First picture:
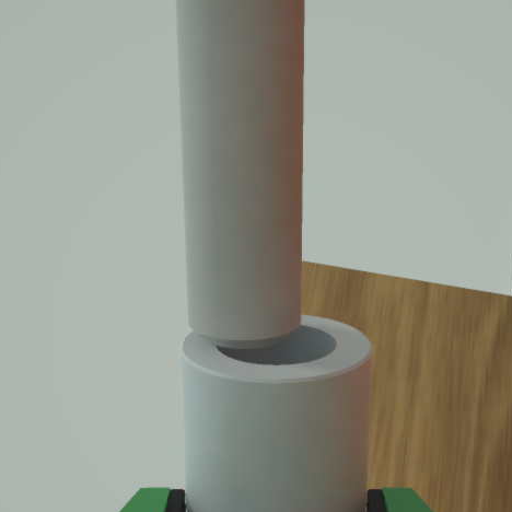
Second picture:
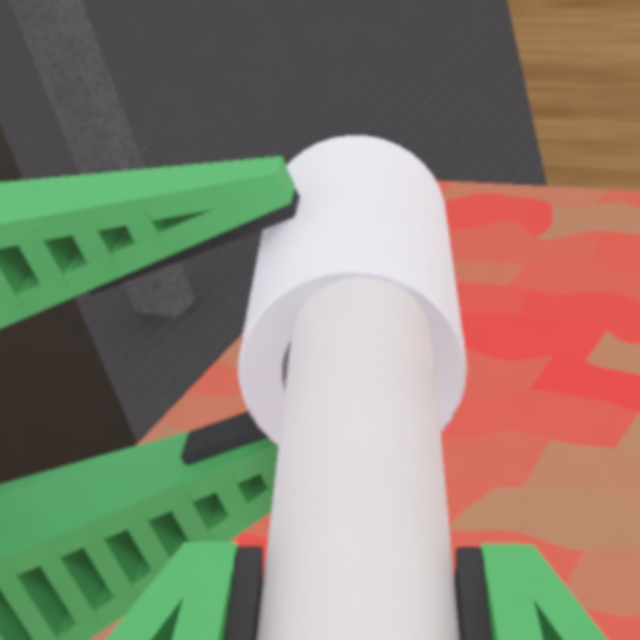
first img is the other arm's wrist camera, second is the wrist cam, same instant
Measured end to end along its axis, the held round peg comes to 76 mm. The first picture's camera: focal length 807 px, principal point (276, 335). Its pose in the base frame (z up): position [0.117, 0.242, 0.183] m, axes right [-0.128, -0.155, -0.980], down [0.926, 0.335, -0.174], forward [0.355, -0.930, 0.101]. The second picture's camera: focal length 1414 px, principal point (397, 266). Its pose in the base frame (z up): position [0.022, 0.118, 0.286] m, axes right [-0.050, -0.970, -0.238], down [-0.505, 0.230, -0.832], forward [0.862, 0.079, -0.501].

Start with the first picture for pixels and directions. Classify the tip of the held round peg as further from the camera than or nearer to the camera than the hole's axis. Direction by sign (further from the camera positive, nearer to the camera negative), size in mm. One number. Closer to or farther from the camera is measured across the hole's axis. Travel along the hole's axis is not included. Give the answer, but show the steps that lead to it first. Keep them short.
The first picture: leading end at (244, 334), hole at (276, 342)
The second picture: leading end at (361, 333), hole at (352, 373)
Let g be the gap along the axis, d the offset away from the first picture's camera, and s the offset to the right in the first picture
s ≈ -4.3 mm
In the first picture it looks 1.2 mm out along the axis: 0.94 g + 0.35 d + 0.01 s = 1.2
In the second picture it looks 0.9 mm across the axis (right is positive): 0.9 d + 0.44 s = 0.9
Solving: g = 0.2 mm, d = 3.1 mm
Answer: +3.1
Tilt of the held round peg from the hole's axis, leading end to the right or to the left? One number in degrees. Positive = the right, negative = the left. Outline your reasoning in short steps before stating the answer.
Leading end at (244, 334)
30 mm back along its center line: (241, 114)
If it were straight, that would be at (241, 114)
The difference has a component of 0.0 px to the left
At about 7.77 px/mm, that's 0.0 / 7.77 = 0.0 mm
Its tail end leans asin(0.0 / 30) = 0° that way
Answer: 0
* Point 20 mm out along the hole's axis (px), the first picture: (276, 197)
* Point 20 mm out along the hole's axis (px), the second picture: (350, 462)
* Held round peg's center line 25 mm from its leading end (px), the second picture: (360, 443)
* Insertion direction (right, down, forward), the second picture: [-0.02, -0.39, 0.92]
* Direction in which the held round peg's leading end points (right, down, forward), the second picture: [-0.02, -0.39, 0.92]
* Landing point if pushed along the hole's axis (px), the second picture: (361, 332)
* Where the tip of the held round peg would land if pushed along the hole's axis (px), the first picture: (244, 335)
